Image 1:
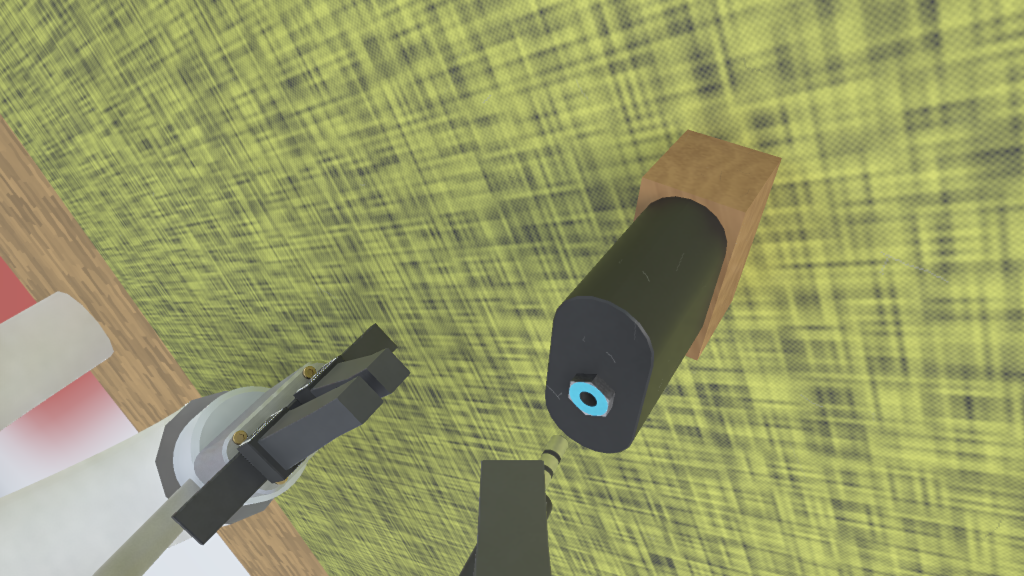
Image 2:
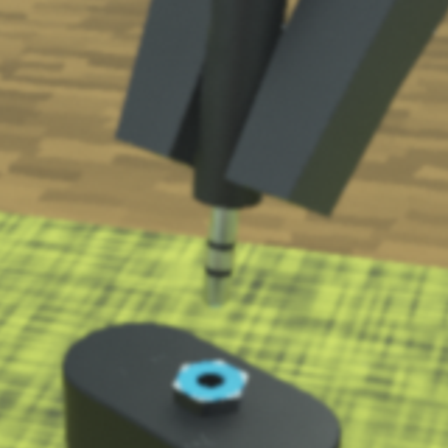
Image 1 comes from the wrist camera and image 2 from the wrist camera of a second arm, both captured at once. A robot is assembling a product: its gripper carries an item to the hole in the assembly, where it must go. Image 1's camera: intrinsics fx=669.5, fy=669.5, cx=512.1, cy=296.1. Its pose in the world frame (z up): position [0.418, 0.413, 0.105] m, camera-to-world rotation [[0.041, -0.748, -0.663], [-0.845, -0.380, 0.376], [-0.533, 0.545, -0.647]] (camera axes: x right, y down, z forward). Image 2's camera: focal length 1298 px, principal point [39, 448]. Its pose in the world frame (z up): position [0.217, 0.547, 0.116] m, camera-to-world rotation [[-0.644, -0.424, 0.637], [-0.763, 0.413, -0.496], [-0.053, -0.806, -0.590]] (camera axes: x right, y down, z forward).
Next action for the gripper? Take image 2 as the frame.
Tilt the item's rear end 4° to the left and 5° nearer to the camera, pivoting on its tip. Then slide it straight in.

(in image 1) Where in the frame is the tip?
[560, 439]

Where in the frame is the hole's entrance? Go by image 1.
[588, 399]

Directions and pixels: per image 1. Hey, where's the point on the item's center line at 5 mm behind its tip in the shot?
[550, 459]

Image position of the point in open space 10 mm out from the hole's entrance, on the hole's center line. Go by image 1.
[564, 432]

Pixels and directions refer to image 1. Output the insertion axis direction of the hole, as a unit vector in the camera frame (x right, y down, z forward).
[0.53, -0.54, 0.65]

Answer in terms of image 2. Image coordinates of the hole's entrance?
[210, 380]

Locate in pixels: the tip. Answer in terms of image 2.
[214, 303]

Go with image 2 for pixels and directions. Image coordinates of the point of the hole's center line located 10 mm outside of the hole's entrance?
[212, 314]

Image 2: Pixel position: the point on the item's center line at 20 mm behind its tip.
[232, 147]

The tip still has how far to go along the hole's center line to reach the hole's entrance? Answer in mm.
12 mm

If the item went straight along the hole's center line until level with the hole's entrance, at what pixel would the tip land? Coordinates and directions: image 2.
[212, 380]

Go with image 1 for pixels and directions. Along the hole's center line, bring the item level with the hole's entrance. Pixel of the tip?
[588, 399]
